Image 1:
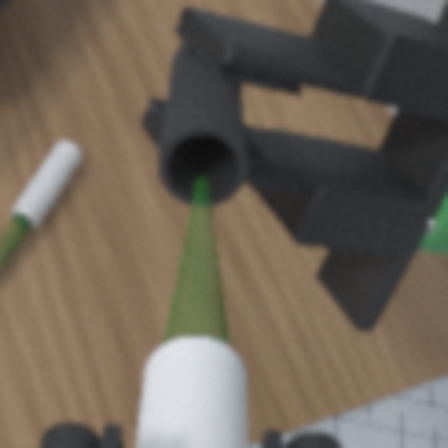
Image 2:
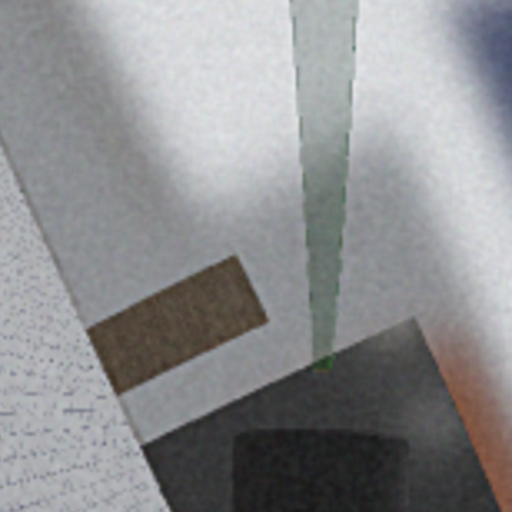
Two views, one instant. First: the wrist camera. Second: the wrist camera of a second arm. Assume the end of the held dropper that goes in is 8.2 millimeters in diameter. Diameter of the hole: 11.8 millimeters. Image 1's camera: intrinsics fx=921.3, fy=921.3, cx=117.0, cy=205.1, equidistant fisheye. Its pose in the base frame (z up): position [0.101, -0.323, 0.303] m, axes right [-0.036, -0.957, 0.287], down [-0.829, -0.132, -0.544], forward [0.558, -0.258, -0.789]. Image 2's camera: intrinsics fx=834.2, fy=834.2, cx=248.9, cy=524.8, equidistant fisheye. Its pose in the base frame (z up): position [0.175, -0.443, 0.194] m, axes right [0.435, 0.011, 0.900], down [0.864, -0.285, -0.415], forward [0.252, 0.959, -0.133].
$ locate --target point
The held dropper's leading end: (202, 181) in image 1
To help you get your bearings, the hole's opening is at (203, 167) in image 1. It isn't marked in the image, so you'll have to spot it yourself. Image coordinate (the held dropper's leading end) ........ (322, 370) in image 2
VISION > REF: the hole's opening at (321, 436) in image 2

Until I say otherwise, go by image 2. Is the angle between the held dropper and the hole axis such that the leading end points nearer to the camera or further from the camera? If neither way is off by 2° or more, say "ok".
ok
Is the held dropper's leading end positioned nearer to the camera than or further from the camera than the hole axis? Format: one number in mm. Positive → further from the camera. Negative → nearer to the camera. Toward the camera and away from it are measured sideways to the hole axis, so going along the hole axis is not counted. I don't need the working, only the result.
0.0
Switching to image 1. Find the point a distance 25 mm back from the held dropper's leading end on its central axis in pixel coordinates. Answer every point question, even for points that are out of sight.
(200, 260)
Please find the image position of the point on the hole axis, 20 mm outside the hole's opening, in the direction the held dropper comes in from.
(201, 223)
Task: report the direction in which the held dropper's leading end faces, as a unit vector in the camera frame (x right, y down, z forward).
[0.10, -0.44, 0.89]
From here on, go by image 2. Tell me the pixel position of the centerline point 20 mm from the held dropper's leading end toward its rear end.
(324, 155)
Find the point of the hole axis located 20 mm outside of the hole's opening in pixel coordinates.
(324, 212)
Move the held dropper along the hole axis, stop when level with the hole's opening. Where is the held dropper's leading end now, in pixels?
(321, 436)
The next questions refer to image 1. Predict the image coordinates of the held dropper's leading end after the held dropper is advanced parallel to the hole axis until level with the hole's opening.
(203, 167)
